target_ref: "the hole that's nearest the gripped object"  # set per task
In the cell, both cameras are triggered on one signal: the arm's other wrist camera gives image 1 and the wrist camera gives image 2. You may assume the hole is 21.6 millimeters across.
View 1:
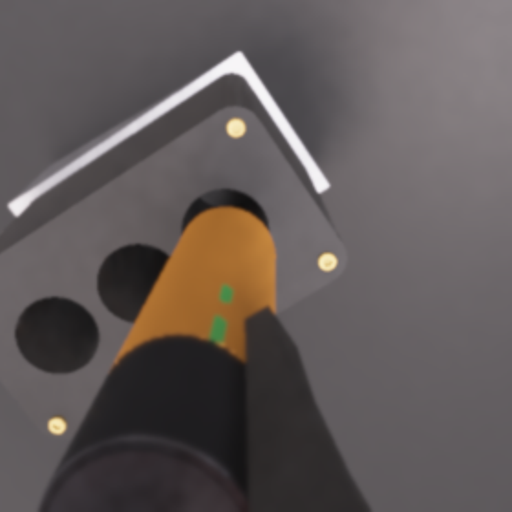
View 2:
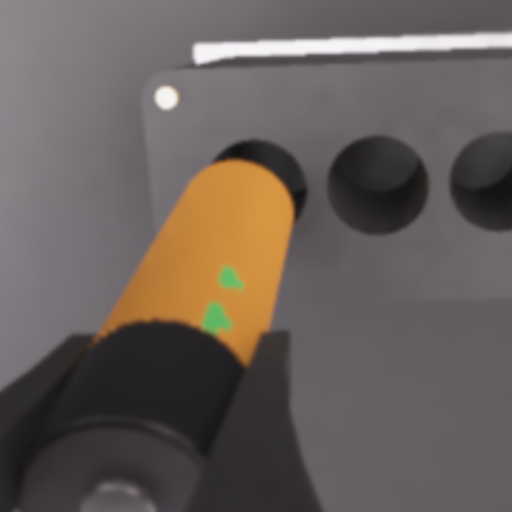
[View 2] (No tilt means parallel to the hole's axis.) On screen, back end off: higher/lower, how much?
Lower, 9°
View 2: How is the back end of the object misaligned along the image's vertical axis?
Tilted down
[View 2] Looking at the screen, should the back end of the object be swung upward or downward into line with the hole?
upward
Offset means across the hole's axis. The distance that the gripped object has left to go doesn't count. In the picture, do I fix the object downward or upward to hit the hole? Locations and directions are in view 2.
Fix it upward in the picture.
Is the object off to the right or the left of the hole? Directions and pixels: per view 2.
It's off to the left.
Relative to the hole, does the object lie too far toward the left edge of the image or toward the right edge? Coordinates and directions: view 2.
It lies too far toward the left edge.
